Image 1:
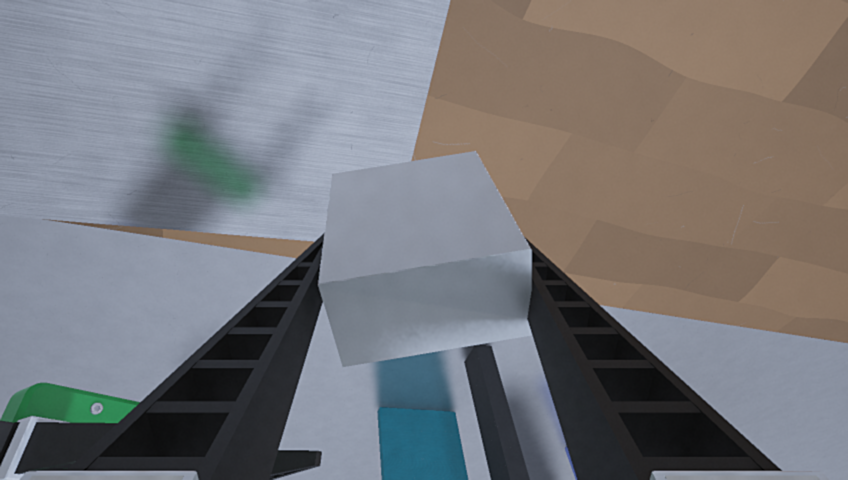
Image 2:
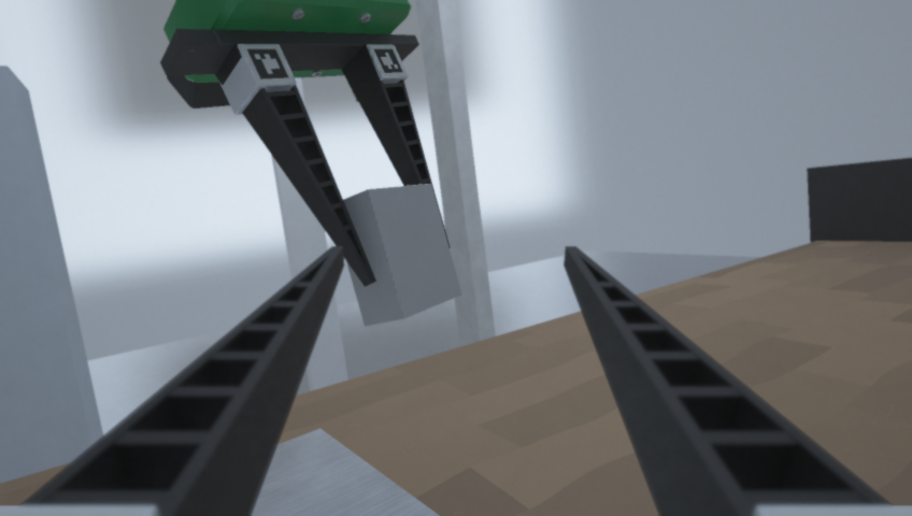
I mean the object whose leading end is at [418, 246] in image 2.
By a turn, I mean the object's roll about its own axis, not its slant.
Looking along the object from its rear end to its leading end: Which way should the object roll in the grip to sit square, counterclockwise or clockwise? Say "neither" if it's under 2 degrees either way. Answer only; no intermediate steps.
Clockwise
